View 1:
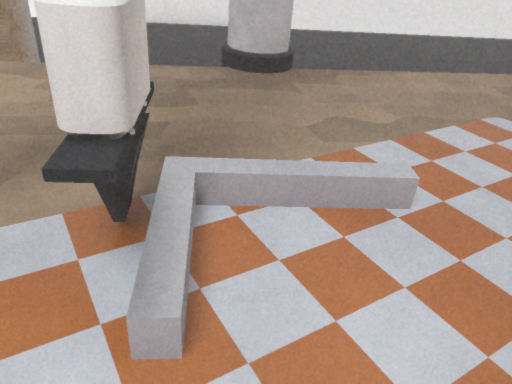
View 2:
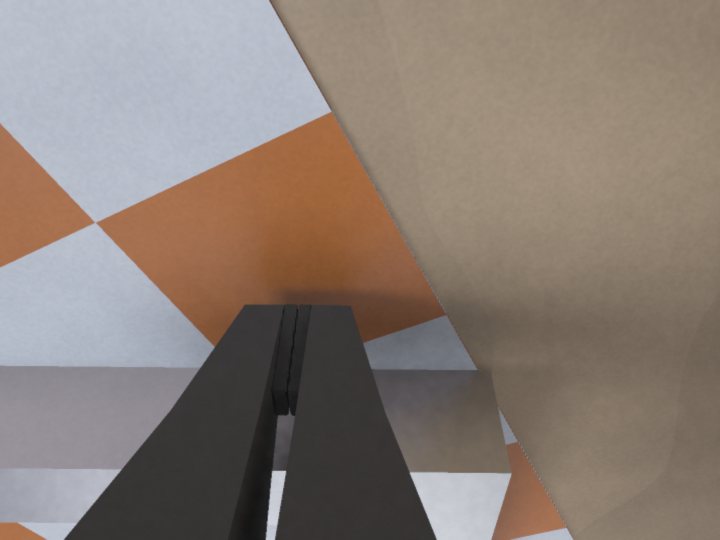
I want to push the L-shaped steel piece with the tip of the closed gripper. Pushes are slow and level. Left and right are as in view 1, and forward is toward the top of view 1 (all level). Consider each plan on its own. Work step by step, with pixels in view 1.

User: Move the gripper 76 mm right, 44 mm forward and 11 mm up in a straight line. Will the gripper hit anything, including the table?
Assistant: Path of the gripper's tip: [122, 213] to [269, 165]
Height above the table: 5 mm to 15 mm
After 15 mm, a finger hits the L-shaped steel piece at [157, 192].
Answer: Yes

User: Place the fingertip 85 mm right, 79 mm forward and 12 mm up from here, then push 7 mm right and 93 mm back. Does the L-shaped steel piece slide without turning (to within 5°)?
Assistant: Center of mass: [249, 205]
Path: [281, 140] to [306, 221]
Looking along the push, its line passes 26 mm left of the center of mass.
Pushing on the left turns it clockwise.
Answer: No.

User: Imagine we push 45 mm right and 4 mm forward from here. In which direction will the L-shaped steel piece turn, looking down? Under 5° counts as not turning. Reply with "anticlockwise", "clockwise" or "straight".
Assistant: Center of mass: [249, 205]
Path: [122, 213] to [210, 214]
Looking along the push, its line passes 1 mm right of the center of mass.
That leaves almost no lever to turn it.
Answer: straight

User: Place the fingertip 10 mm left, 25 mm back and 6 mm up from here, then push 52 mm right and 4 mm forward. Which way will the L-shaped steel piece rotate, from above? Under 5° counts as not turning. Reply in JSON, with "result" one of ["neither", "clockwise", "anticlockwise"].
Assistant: Center of mass: [249, 205]
Path: [83, 232] to [199, 233]
Looking along the push, its line passes 26 mm right of the center of mass.
Pushing on the right turns it counterclockwise.
Answer: {"result": "anticlockwise"}
